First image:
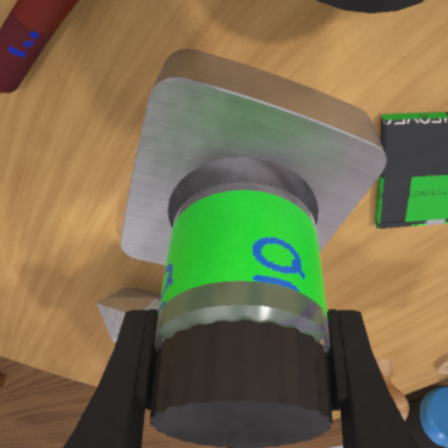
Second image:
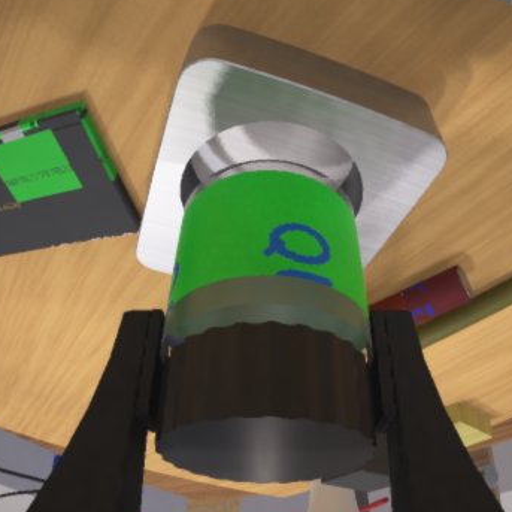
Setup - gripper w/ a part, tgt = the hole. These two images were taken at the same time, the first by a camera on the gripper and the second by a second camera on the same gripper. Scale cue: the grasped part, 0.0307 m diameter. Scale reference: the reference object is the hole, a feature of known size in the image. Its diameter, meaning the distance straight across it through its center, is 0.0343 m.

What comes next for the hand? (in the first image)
It's lined up and straight, so slide it straight in.
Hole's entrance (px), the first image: [243, 217]
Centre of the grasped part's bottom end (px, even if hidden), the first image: [244, 229]
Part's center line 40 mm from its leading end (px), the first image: [241, 409]
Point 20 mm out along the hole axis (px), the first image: [241, 290]
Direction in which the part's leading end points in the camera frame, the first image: [0.00, -0.82, 0.57]
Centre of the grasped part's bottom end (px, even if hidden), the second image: [268, 219]
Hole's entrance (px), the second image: [271, 198]
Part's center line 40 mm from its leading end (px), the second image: [265, 433]
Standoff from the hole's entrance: 0.5 cm
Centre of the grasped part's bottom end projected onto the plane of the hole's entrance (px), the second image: [269, 202]
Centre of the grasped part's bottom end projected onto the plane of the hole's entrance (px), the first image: [244, 214]
